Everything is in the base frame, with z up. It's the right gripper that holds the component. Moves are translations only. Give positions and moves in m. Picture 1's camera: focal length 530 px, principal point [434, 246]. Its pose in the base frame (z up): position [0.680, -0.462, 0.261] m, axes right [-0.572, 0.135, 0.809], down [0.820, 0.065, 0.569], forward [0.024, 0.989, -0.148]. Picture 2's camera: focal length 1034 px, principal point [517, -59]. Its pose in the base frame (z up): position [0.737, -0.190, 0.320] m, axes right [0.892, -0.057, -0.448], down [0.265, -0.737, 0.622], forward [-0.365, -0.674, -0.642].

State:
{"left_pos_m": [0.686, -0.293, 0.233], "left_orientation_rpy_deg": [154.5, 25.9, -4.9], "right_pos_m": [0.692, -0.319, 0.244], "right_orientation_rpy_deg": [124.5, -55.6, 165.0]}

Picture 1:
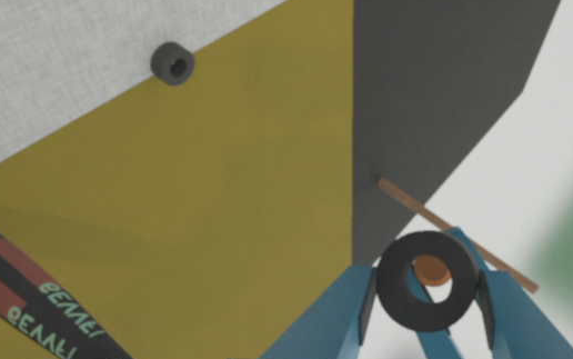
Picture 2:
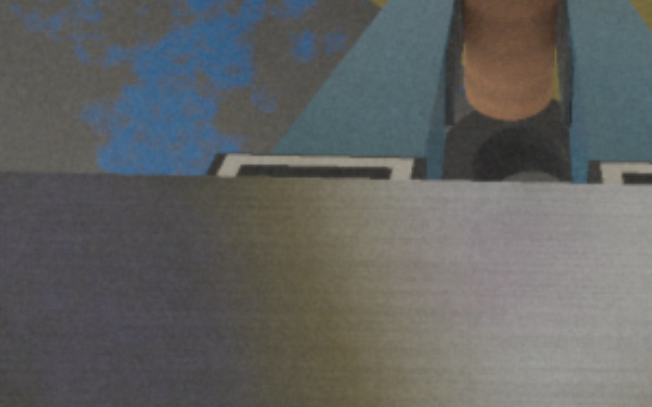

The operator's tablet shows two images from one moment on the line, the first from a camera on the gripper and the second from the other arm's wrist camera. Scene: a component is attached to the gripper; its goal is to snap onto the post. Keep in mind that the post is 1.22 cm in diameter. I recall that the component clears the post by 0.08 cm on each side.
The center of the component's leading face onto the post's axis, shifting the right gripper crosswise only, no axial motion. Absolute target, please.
[0.690, -0.319, 0.244]
